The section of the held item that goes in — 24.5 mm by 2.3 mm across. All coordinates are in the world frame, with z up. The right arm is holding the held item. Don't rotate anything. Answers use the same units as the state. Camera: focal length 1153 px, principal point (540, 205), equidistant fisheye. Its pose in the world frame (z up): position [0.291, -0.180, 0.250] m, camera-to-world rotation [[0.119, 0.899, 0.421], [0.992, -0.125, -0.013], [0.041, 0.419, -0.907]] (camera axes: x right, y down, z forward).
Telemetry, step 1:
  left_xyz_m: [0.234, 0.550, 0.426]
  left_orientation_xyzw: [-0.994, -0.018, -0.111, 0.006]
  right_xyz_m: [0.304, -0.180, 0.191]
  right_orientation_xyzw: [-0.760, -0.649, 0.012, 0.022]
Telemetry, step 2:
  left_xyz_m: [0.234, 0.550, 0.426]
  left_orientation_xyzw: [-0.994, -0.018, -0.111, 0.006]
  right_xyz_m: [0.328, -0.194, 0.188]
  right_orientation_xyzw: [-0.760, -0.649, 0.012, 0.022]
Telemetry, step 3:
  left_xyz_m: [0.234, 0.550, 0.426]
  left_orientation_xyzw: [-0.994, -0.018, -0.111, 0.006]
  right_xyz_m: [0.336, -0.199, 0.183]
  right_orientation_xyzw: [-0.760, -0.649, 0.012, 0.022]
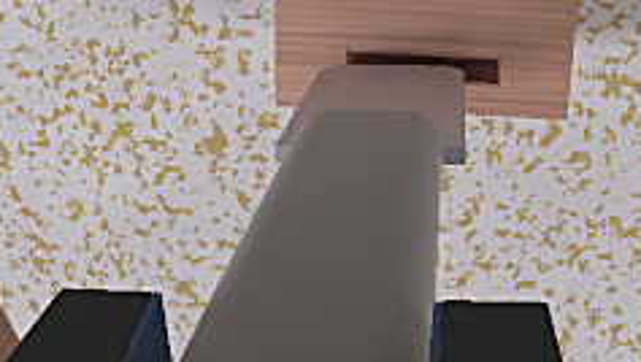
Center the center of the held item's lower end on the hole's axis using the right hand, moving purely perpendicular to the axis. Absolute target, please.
[0.337, -0.194, 0.183]
